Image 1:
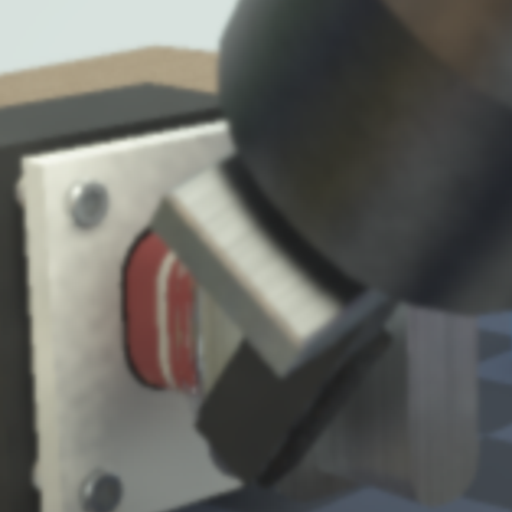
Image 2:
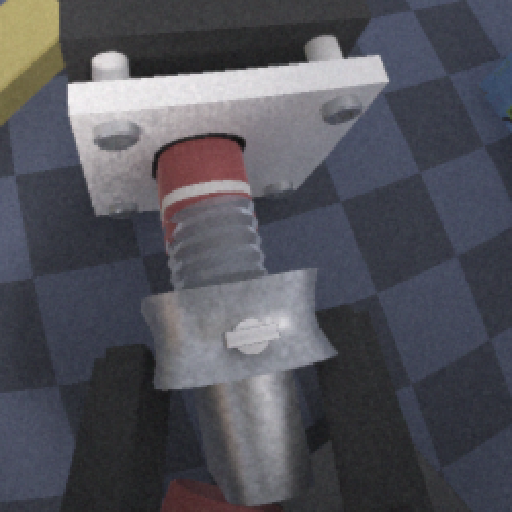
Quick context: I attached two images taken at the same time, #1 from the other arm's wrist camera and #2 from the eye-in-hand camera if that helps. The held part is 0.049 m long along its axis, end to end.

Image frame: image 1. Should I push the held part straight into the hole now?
Yes. It's lined up and straight, so guide it straight in.
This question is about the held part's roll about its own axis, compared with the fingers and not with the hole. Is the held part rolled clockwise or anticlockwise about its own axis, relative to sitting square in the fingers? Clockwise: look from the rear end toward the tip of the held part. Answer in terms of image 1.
Clockwise
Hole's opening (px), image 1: (165, 304)
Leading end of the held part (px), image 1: (165, 305)
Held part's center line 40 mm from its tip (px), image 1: (386, 367)
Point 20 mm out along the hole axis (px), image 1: (270, 334)
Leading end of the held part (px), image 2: (196, 162)
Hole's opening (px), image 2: (196, 161)
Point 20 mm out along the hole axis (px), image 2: (220, 286)
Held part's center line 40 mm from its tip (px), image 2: (244, 419)
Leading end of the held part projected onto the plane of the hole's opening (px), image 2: (195, 161)
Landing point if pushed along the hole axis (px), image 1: (164, 305)
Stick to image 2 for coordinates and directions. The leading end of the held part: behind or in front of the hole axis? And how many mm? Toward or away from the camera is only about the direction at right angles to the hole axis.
0.0 mm
